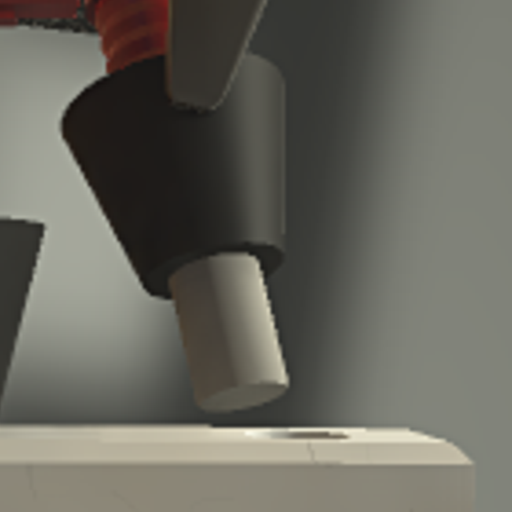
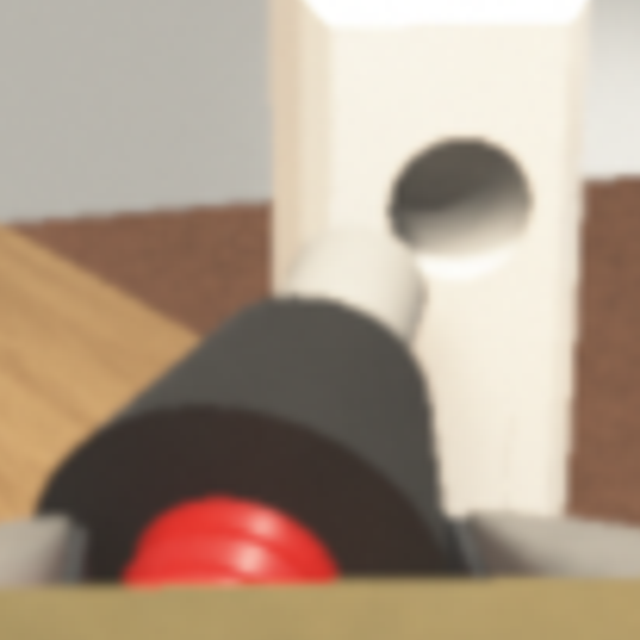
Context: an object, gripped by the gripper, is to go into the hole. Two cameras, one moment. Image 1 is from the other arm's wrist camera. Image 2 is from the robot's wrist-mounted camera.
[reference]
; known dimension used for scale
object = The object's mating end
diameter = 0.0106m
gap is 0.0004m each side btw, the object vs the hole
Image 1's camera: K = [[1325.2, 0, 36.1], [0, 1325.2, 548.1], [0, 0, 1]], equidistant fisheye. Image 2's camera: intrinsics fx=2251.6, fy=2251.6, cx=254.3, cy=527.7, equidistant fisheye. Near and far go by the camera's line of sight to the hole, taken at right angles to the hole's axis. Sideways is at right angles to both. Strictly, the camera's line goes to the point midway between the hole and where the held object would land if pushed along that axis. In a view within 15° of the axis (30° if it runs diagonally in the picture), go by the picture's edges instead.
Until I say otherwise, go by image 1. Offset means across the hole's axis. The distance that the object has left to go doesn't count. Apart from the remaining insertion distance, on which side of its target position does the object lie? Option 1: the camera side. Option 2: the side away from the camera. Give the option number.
2
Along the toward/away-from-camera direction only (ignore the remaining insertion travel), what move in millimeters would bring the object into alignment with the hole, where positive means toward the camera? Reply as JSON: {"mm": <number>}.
{"mm": 7.2}
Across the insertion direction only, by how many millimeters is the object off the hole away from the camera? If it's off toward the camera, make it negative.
+7.2 mm
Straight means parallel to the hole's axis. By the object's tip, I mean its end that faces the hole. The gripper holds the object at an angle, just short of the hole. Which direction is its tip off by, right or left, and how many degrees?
Right, 14 degrees
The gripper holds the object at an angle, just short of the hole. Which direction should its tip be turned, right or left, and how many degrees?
Left, 14 degrees
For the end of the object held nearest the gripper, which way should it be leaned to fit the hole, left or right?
right
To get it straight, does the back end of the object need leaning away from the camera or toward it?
Toward the camera
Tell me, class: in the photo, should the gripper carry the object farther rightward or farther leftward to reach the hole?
It should carry it farther rightward.
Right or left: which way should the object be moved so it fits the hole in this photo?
right
